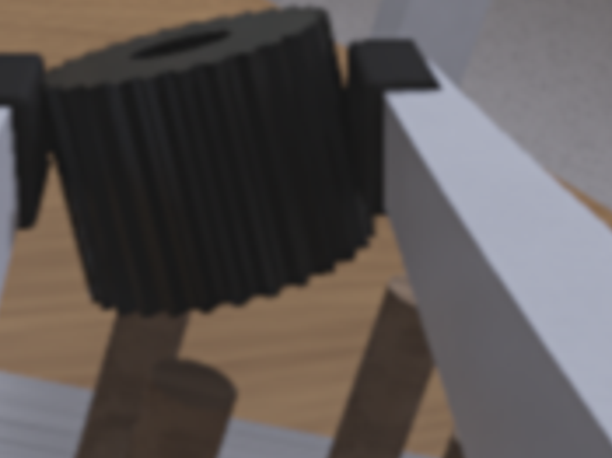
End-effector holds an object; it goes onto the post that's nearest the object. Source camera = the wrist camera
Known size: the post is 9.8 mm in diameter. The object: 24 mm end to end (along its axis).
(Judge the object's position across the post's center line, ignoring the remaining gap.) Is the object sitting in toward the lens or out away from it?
out
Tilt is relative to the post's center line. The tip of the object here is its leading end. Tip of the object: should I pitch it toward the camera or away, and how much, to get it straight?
Away, 4°
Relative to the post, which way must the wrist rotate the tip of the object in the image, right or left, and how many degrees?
Left, 30 degrees
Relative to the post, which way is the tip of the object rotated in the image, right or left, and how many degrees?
Right, 30 degrees
